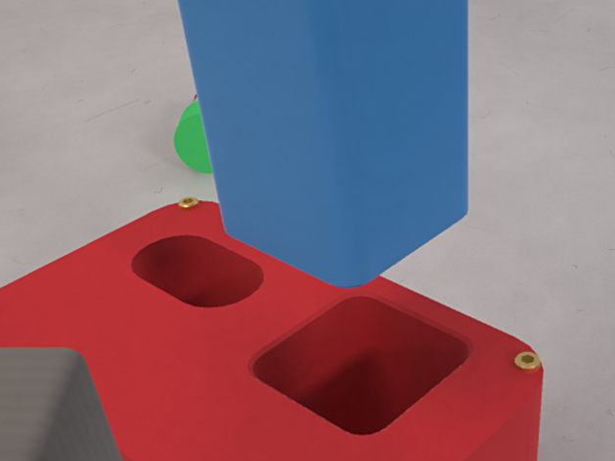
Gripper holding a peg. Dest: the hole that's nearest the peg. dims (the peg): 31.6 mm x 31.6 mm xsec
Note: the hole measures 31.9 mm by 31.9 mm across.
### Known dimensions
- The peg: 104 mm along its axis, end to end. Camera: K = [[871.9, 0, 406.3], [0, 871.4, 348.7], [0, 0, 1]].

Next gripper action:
It's lined up and straight, so push it straight in.
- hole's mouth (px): (360, 355)
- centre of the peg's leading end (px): (347, 223)
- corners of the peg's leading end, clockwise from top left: (223, 233), (344, 165), (470, 213), (351, 294)
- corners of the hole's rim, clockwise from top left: (240, 366), (356, 287), (480, 345), (366, 440)
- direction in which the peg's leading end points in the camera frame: [0.04, 0.78, 0.63]
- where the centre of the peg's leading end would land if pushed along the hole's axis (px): (360, 355)
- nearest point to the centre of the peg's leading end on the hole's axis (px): (347, 223)
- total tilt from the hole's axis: 0°
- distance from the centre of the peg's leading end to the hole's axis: 0 mm
